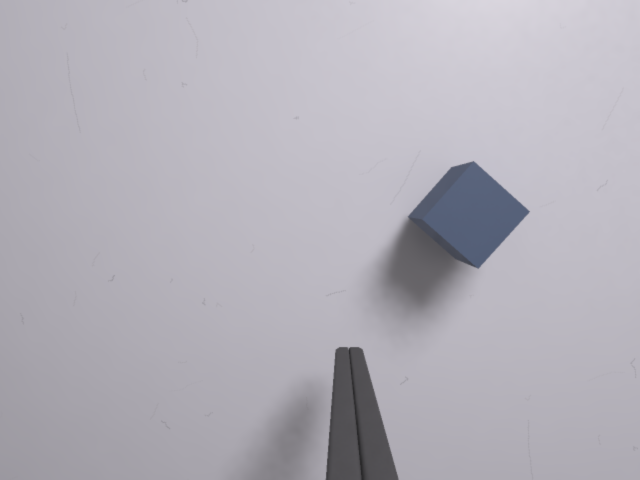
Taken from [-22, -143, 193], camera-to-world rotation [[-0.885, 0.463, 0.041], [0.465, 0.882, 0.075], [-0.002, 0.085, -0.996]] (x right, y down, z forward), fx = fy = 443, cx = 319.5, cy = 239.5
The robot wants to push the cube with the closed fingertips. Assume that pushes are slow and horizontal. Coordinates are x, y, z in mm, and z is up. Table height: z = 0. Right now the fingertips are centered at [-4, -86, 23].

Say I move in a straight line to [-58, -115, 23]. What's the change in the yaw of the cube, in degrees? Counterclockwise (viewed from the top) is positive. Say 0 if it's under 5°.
-13

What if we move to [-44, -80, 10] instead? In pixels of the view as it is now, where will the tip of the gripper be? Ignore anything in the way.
[436, 309]

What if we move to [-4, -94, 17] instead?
[338, 329]
